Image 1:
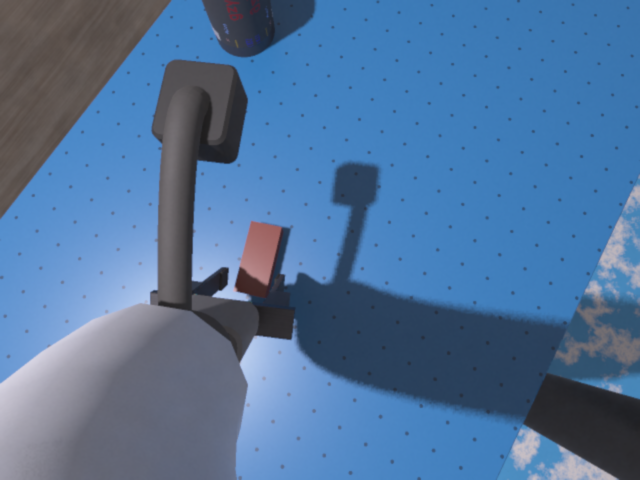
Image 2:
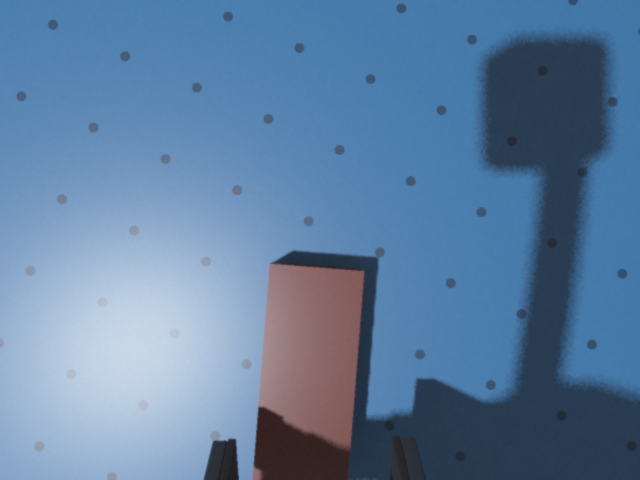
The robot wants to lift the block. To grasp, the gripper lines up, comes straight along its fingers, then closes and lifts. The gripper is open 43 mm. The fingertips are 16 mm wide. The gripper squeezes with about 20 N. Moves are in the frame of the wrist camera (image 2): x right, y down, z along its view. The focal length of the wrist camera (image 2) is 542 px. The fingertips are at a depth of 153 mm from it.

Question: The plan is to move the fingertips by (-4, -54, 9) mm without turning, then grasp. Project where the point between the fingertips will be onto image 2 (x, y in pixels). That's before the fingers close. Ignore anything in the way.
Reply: (302, 266)

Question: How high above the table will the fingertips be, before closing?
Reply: 25 mm

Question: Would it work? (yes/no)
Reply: no

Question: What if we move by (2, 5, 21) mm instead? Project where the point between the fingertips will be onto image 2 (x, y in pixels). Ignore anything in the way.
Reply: (322, 449)

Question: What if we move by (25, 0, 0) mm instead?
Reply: (404, 457)

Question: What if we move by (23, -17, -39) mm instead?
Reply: (422, 454)

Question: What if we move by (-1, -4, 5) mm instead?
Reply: (310, 439)

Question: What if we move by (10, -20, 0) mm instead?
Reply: (350, 388)
